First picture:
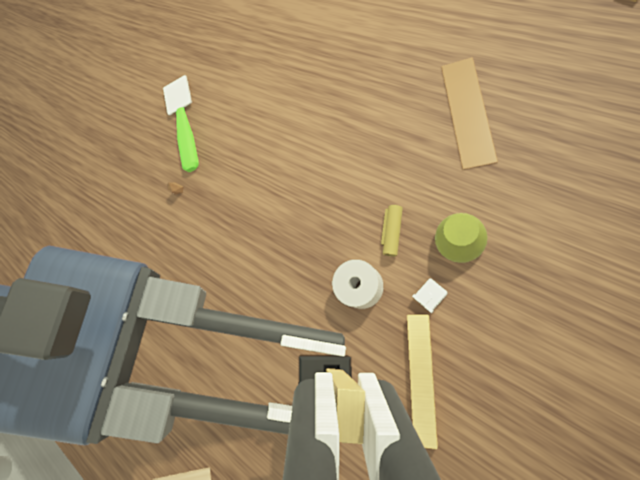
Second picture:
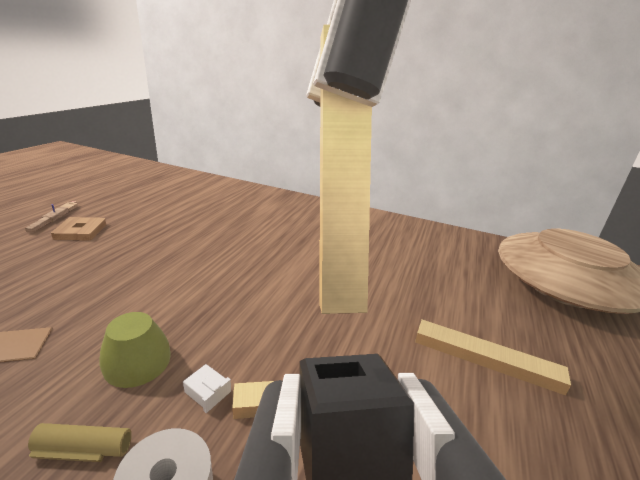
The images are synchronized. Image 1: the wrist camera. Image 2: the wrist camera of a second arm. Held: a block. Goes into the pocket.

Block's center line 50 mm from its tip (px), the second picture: (344, 149)
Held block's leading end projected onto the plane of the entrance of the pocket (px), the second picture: (341, 370)
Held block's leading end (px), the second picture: (342, 309)
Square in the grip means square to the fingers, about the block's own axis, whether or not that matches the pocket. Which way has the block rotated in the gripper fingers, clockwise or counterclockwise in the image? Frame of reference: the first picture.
Clockwise
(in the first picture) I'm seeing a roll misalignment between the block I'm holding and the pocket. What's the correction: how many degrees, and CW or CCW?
4° CCW
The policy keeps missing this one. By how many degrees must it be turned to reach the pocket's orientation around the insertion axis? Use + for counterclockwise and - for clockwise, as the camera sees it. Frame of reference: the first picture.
4°
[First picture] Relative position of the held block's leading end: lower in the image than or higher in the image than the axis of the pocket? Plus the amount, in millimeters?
Lower, 1 mm
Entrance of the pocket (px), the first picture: (332, 379)
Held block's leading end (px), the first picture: (333, 384)
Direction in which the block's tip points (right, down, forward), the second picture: [0.00, 0.99, 0.13]
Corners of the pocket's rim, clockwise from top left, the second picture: (314, 364), (358, 361), (366, 375), (318, 379)
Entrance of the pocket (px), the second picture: (339, 369)
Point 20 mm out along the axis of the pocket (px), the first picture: (333, 383)
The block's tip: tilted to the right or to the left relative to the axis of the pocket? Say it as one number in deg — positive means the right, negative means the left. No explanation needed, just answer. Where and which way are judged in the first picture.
0
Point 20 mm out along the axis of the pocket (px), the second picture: (340, 311)
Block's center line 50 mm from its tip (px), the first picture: (341, 398)
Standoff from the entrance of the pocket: 21 mm
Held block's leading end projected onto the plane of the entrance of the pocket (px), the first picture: (331, 380)
